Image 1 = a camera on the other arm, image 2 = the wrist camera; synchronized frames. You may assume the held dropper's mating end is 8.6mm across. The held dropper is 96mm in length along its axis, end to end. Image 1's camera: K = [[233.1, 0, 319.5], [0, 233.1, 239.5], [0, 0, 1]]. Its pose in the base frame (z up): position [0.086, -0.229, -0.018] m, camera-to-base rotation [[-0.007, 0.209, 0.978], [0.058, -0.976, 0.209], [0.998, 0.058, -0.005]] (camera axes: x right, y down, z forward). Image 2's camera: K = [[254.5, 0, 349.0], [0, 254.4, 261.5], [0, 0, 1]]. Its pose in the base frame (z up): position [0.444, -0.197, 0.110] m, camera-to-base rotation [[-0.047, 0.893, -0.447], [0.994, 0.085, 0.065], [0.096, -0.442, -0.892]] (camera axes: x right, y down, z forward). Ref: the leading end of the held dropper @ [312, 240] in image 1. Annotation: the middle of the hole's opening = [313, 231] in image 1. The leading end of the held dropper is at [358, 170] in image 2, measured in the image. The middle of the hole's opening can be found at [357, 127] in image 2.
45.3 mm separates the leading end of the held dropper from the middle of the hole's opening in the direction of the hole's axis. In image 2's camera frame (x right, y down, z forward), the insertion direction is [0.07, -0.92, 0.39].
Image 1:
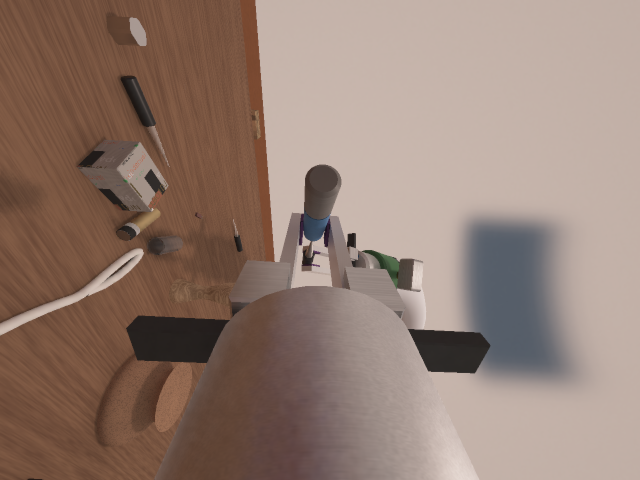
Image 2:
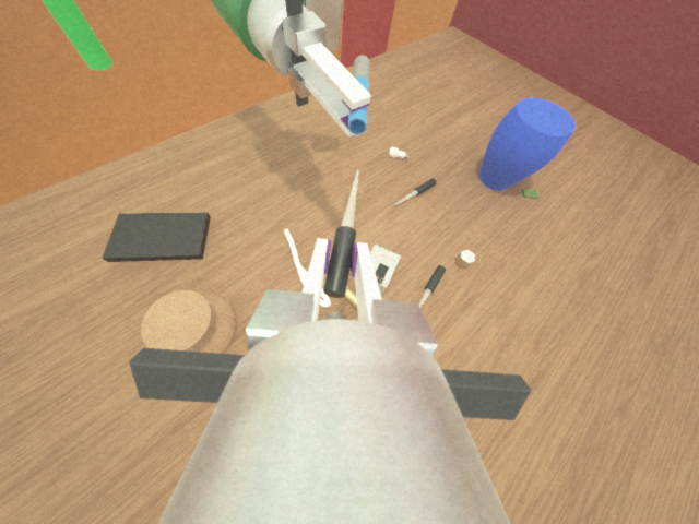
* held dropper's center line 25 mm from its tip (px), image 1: [310, 248]
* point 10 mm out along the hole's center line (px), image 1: [312, 234]
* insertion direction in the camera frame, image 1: [0.08, -0.22, -0.97]
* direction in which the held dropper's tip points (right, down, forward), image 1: [0.10, -0.31, -0.95]
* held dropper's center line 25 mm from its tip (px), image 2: [352, 198]
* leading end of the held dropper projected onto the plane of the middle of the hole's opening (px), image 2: [361, 126]
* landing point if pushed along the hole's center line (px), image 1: [314, 227]
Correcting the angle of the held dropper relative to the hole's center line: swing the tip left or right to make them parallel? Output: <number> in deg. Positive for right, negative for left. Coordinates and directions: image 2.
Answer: -5.7
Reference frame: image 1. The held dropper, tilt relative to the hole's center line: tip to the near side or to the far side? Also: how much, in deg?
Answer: 5.7° to the far side
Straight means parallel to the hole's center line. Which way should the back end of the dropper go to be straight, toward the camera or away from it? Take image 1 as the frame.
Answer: Away from the camera, by 5.7°.
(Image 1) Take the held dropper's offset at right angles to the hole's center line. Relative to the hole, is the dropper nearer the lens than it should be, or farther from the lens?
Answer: Farther
